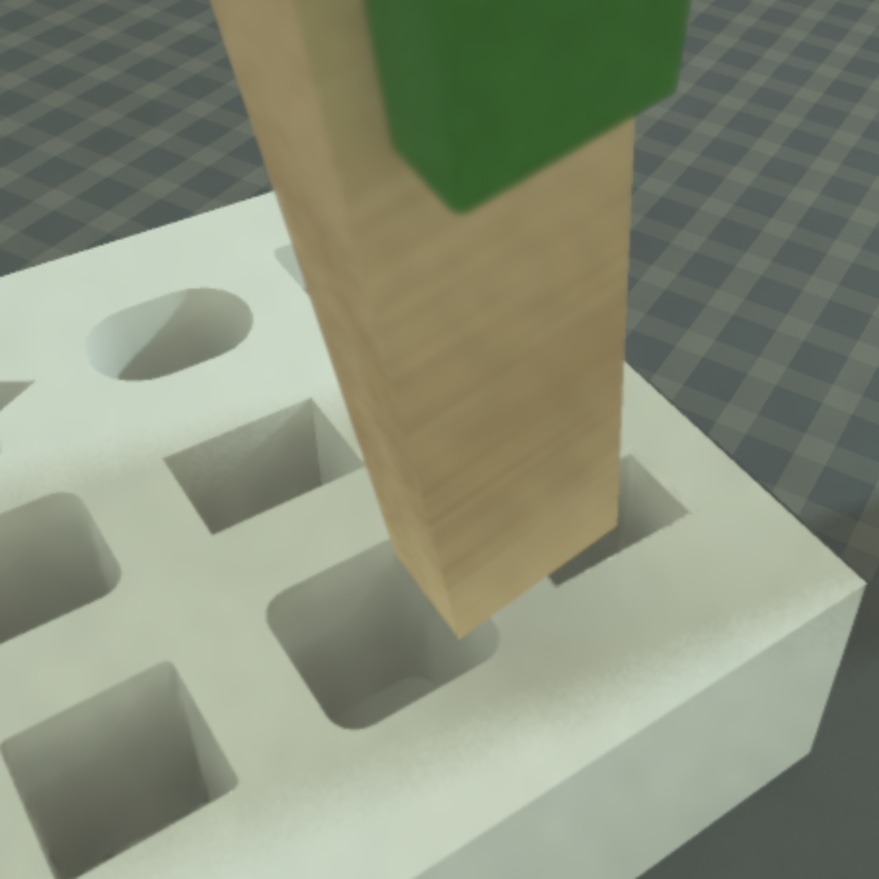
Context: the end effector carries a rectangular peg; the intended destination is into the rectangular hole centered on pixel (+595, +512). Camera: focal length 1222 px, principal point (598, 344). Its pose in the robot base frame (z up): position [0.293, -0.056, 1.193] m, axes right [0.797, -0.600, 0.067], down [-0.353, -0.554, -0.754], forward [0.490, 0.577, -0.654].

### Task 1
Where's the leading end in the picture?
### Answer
(506, 538)
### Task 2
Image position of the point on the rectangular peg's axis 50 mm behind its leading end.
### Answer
(482, 368)
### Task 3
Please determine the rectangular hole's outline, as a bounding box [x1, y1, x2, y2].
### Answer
[498, 449, 691, 583]
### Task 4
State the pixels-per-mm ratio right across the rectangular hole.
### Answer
5.5
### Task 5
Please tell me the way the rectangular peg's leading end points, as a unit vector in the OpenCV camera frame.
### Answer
[-0.01, 0.55, 0.84]
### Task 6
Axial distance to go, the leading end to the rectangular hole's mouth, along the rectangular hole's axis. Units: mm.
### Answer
20 mm
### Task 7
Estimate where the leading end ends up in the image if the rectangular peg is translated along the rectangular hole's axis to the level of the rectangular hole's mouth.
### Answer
(504, 616)
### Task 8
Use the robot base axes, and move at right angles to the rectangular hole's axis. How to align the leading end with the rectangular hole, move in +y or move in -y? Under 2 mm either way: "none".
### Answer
+y
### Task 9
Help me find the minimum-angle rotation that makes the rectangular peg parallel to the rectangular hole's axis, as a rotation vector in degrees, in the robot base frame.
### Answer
[-11, 12, 0]
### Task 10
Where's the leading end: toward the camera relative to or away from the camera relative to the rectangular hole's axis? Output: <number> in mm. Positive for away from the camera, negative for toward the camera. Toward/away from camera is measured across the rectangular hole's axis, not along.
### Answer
-24
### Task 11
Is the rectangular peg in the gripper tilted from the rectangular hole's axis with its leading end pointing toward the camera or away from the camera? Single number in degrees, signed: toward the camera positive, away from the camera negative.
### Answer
-16
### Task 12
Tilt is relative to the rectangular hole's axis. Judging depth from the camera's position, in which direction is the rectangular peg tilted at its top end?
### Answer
Toward the camera's position
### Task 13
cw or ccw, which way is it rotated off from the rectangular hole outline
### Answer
ccw
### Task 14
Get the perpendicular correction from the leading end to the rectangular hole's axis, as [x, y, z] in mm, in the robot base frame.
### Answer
[26.4, 9.7, 0.0]
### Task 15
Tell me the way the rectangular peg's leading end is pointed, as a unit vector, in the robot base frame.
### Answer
[0.21, 0.19, -0.96]
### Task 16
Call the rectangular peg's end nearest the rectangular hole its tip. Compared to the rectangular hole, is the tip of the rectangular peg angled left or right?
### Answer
Right.
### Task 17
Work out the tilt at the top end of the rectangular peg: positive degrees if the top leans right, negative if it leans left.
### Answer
-3°
